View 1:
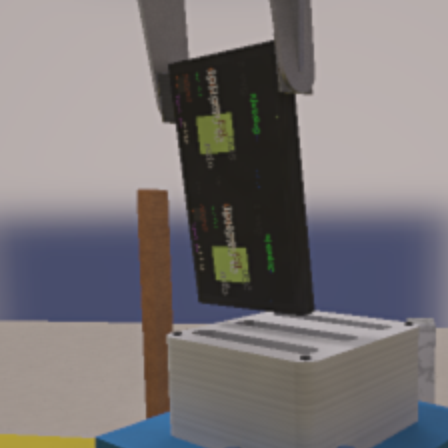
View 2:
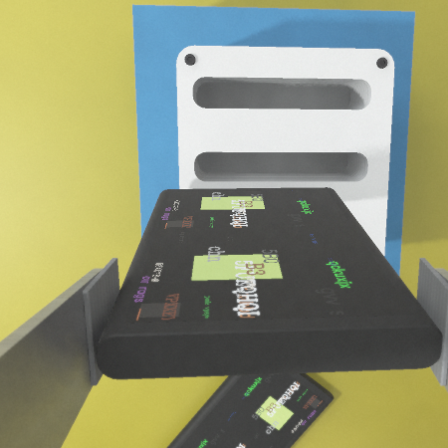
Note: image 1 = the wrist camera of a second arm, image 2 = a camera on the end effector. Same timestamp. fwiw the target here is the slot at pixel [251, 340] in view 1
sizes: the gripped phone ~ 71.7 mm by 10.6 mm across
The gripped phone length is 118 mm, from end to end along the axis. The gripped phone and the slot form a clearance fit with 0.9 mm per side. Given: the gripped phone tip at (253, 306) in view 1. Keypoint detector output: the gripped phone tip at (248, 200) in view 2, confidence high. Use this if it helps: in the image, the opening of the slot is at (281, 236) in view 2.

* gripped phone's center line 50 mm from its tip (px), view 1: (241, 204)
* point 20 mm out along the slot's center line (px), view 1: (250, 297)
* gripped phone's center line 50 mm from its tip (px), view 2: (255, 242)
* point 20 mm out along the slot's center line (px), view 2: (286, 247)
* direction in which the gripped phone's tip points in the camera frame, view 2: [-0.08, -0.33, 0.94]
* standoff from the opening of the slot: 11.9 mm
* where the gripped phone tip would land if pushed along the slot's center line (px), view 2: (247, 196)
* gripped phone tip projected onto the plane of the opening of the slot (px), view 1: (253, 330)

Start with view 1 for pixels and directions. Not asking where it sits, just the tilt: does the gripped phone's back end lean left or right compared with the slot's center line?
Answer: left

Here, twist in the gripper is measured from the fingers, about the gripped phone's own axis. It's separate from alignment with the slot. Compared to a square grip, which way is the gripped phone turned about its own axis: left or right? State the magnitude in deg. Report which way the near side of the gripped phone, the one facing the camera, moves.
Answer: 0°

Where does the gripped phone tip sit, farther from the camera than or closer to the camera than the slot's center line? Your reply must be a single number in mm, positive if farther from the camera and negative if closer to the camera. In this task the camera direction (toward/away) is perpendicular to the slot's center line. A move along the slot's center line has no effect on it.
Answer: 22.7

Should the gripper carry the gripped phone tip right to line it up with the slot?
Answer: no

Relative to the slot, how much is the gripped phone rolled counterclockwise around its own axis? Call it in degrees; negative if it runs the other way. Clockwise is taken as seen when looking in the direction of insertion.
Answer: 1

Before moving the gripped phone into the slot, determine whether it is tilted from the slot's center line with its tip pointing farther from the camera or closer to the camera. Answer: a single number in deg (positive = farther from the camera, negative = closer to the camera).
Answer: 5

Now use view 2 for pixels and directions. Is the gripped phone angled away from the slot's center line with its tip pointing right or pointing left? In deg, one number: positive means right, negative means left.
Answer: 0

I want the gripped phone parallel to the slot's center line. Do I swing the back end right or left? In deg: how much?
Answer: 0°
